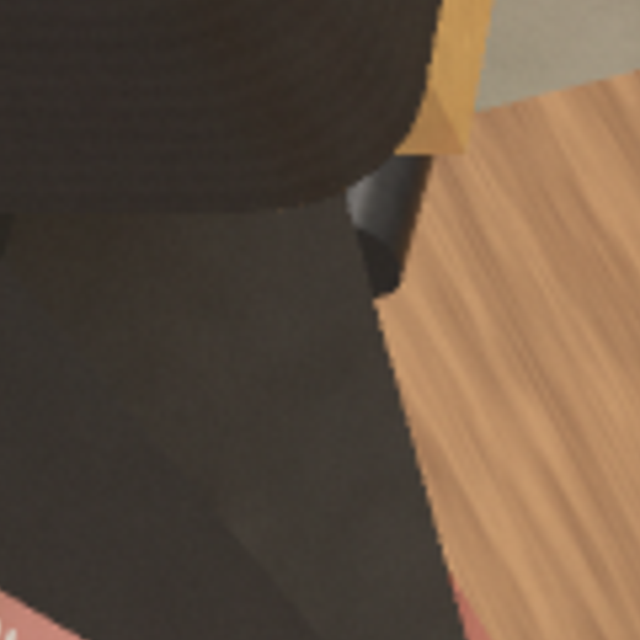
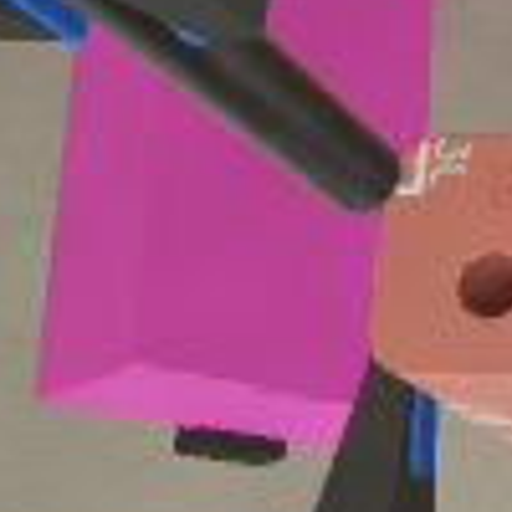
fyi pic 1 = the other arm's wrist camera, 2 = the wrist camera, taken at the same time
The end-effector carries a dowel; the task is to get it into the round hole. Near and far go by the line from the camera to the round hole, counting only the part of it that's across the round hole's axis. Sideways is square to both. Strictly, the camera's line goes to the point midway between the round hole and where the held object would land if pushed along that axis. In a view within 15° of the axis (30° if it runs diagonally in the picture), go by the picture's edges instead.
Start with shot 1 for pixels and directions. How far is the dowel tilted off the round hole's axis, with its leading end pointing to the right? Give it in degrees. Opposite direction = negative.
0
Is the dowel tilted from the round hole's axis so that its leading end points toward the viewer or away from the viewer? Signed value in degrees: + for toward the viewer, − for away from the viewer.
0
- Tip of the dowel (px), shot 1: (352, 260)
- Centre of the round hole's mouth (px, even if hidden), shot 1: (257, 594)
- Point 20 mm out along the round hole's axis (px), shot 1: (318, 380)
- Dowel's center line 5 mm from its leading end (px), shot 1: (365, 214)
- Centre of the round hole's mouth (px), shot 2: (491, 283)
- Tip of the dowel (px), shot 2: (361, 175)
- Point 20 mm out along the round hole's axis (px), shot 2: (417, 221)
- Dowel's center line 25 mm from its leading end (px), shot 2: (217, 56)
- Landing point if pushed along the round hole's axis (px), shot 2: (491, 283)
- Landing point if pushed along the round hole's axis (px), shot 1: (257, 594)
